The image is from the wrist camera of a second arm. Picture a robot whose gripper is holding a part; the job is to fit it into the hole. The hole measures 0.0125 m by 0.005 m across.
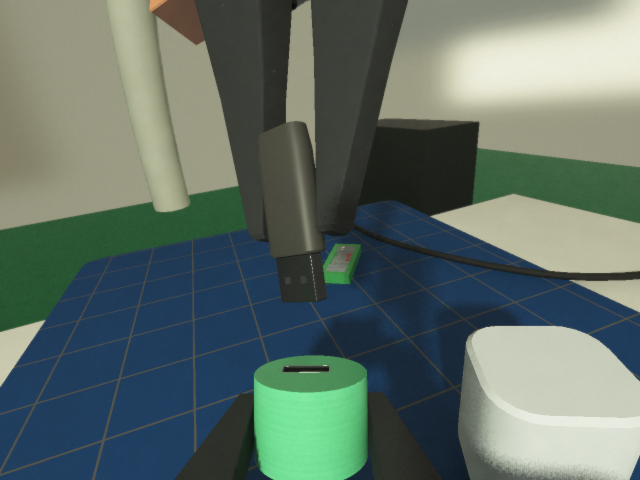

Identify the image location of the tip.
[304, 300]

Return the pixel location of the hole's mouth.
[306, 368]

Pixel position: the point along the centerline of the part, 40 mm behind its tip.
[283, 148]

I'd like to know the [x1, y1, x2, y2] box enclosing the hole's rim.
[282, 365, 328, 372]

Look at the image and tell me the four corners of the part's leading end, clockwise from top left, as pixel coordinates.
[281, 302], [292, 299], [327, 298], [317, 302]

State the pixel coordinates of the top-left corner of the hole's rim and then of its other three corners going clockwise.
[284, 366], [328, 365], [328, 371], [282, 372]

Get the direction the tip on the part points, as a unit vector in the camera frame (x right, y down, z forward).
[0.13, 0.99, -0.02]

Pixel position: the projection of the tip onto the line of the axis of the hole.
[305, 297]

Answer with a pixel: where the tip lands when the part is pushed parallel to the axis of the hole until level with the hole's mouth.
[304, 377]

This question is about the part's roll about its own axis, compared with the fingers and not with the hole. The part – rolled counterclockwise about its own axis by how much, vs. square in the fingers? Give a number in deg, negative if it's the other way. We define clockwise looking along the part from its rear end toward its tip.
-6

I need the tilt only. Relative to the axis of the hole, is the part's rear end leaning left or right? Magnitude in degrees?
Left, 7°

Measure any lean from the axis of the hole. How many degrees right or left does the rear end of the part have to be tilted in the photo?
7° right.

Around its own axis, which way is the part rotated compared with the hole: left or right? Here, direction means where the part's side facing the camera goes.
Left

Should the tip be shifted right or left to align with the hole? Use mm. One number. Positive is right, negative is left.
0

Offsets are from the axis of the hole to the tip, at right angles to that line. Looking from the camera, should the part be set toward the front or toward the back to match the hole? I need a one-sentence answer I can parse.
It should be set toward the back.

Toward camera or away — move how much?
7 mm away from the camera.
